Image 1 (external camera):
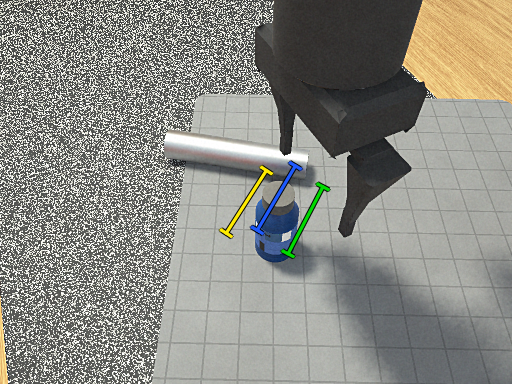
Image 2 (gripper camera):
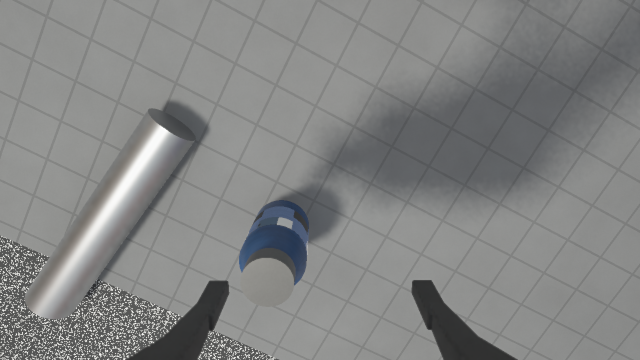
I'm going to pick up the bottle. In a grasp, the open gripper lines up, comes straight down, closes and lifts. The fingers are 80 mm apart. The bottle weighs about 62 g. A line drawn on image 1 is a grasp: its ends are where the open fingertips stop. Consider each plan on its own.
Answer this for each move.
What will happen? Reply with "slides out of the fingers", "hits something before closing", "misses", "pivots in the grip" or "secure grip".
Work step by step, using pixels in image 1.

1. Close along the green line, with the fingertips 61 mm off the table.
Open fingertips: (288, 253) and (322, 186)
Way in: clear.
Between the pads: nothing. They close 7 mm to the side of it.
Answer: misses

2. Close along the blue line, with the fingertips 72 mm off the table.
Open fingertips: (257, 230) and (295, 165)
Way in: clear.
The fingers overlap it by 11 mm from their tips.
Width at the pads: 28 mm
Once gripped, the pads press on it head-on.
Weight: about 62 g
Center of mass: (276, 223), 3 mm horizontally from the middle of where it's gripped
The pads can hold that.
Answer: secure grip
